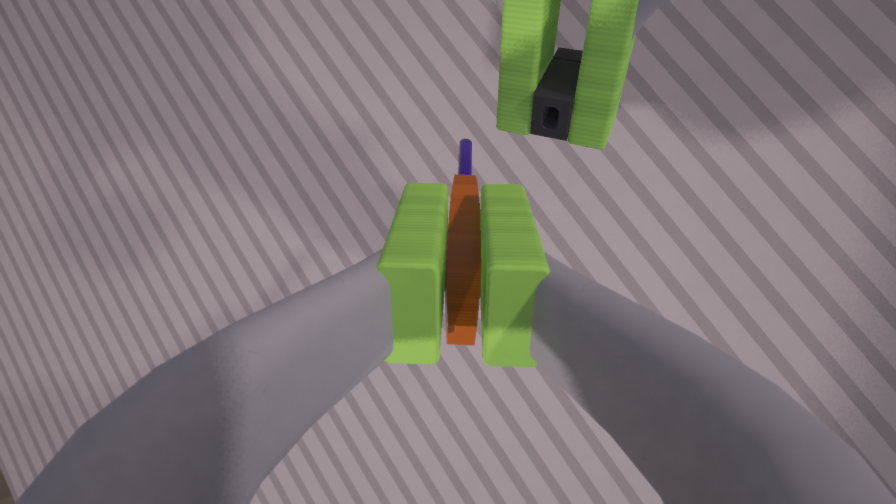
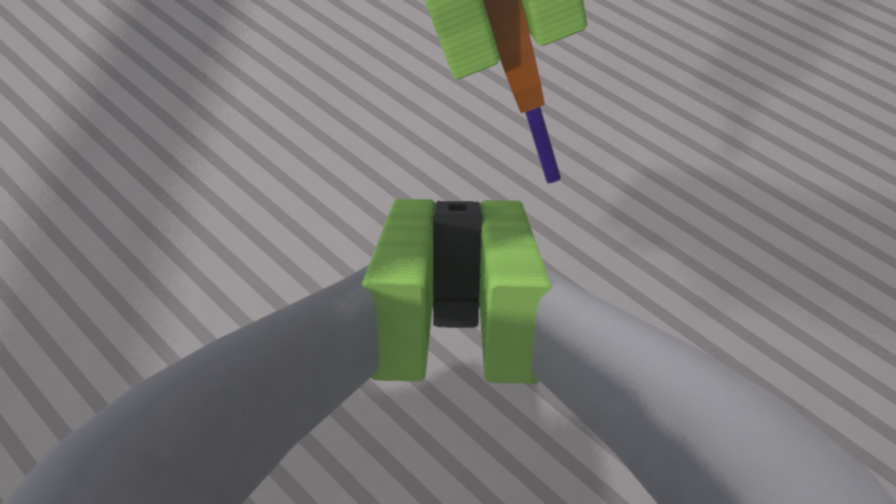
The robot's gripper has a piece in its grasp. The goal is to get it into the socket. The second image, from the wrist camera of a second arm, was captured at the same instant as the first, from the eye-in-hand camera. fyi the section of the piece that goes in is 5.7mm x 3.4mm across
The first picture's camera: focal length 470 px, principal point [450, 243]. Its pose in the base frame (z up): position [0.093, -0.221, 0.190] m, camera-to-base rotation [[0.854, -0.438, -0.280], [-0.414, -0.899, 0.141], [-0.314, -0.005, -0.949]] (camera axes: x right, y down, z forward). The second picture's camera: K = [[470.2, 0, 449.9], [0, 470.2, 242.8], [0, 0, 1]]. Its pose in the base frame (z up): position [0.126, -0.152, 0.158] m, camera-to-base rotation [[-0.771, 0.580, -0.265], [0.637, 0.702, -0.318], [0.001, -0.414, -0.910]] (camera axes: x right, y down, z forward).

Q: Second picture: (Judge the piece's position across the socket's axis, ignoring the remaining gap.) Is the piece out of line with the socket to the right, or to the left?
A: right
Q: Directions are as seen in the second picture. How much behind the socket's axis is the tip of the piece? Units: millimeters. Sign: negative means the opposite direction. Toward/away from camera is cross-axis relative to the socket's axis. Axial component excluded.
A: 13.0
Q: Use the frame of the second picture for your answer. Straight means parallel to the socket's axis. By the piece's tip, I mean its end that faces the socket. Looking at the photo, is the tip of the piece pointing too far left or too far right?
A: It's pointing too far right.
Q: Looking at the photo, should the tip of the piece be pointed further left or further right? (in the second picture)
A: It should be pointed further left.
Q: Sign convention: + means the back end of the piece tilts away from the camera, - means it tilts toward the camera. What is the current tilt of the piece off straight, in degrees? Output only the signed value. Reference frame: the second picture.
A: -7
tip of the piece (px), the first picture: [465, 147]
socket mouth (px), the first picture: [550, 118]
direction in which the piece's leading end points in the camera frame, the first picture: [0.03, -0.70, 0.71]
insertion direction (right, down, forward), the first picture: [0.39, -0.71, 0.59]
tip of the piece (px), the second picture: [553, 178]
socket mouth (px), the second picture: [457, 207]
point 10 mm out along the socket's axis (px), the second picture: [458, 158]
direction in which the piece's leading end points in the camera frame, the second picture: [0.35, 0.86, 0.36]
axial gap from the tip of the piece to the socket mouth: 4.2 mm
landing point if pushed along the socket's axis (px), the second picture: [551, 197]
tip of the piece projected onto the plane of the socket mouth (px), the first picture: [470, 138]
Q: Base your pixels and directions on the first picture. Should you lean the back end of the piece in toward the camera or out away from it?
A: away
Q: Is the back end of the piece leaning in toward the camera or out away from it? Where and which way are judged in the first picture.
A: toward
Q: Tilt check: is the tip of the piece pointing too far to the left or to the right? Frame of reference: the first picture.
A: left
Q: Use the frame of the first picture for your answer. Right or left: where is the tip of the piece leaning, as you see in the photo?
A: left
